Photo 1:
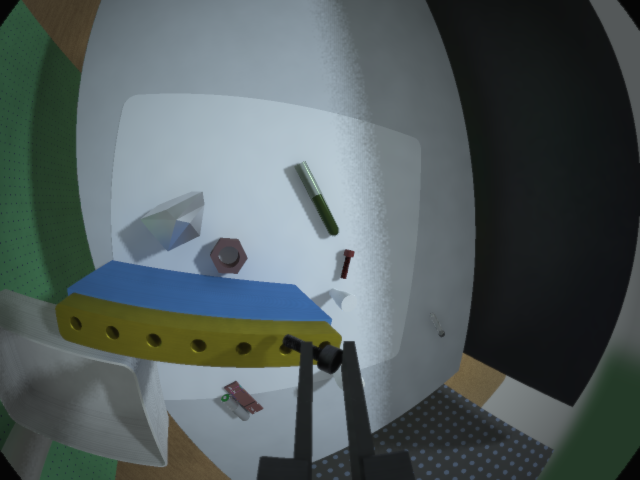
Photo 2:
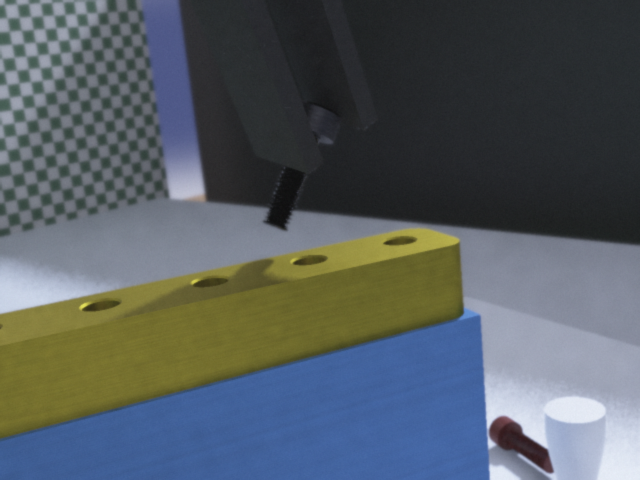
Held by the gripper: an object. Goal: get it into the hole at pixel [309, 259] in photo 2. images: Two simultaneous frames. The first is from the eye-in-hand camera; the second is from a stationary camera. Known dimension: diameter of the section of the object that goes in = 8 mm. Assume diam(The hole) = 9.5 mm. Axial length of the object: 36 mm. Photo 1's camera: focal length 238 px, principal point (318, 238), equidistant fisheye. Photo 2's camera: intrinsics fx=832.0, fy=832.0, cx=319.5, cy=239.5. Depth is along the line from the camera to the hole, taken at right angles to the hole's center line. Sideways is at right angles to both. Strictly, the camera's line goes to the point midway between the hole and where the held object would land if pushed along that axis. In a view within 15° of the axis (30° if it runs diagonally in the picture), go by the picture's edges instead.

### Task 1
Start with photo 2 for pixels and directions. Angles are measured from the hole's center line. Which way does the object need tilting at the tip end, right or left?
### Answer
Right

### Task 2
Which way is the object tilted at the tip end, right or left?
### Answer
Left

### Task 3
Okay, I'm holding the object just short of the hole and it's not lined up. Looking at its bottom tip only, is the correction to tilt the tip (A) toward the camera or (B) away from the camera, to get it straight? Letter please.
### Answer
B

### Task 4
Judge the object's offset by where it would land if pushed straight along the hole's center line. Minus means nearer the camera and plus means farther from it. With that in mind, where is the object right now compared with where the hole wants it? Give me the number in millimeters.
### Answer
+10 mm

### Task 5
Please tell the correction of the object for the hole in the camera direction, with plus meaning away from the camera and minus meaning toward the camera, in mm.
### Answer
-10 mm

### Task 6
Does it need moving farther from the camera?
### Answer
No.

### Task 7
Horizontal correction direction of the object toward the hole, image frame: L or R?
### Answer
R

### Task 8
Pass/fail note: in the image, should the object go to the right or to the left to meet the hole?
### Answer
To the right

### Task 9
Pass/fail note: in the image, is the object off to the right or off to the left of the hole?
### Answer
Off to the left
